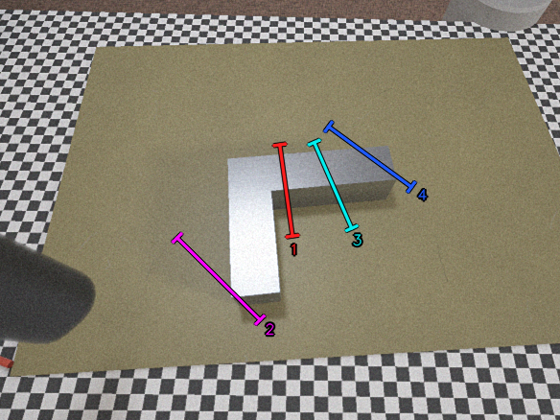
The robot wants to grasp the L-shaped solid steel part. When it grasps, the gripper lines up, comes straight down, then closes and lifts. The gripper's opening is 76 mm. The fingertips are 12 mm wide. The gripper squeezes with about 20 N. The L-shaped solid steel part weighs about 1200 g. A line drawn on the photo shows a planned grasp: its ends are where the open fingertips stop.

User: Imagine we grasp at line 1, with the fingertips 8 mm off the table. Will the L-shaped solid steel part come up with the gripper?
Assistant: Yes.
